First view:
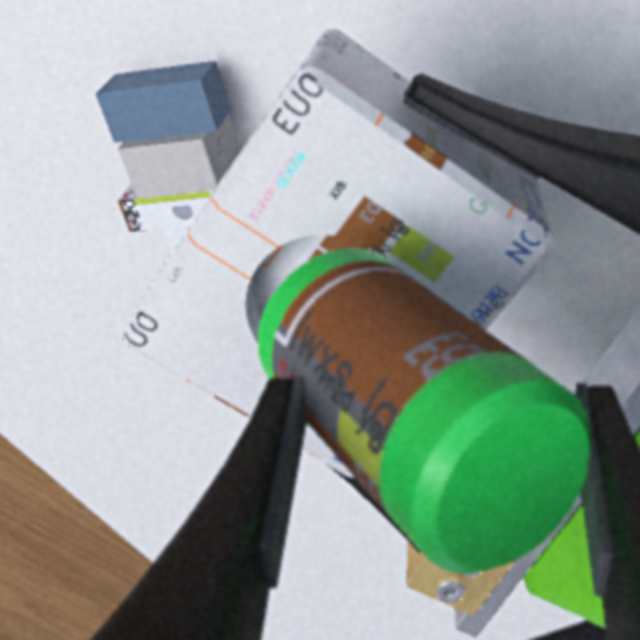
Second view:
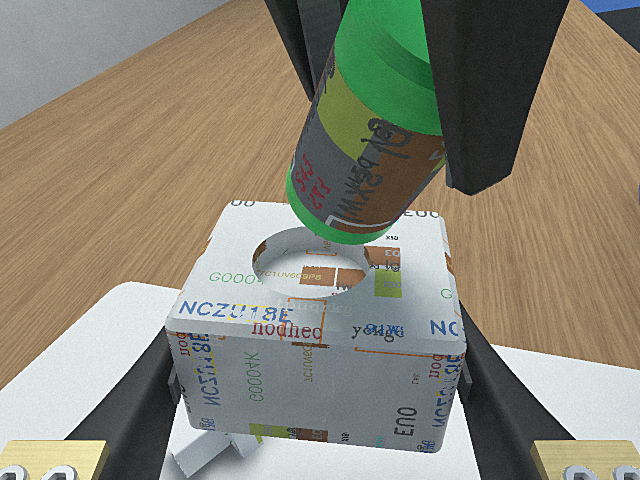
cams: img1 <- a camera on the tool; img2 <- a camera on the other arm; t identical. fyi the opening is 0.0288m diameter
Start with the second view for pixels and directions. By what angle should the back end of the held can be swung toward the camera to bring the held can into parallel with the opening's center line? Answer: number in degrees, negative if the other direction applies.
-29

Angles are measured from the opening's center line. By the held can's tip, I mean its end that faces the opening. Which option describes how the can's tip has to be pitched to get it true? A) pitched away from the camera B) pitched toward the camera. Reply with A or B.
B

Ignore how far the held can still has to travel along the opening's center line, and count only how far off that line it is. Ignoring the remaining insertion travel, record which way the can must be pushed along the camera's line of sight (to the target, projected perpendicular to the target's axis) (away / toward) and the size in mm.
Toward, 1.0 mm

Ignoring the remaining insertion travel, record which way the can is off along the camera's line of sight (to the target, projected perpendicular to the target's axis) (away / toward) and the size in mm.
Away, 1.0 mm

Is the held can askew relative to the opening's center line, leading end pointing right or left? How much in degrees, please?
Left, 15 degrees

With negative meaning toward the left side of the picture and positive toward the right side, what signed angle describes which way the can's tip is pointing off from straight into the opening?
-15°
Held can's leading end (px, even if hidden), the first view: (330, 322)
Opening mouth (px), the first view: (327, 310)
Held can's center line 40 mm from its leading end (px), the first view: (472, 449)
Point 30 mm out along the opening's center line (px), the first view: (305, 401)
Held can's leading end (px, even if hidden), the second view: (341, 195)
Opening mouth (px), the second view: (311, 258)
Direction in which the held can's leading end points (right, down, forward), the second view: [-0.26, 0.43, 0.87]
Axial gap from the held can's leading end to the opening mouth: 17.0 mm
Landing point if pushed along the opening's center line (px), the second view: (339, 256)
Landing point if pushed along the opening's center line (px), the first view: (340, 277)
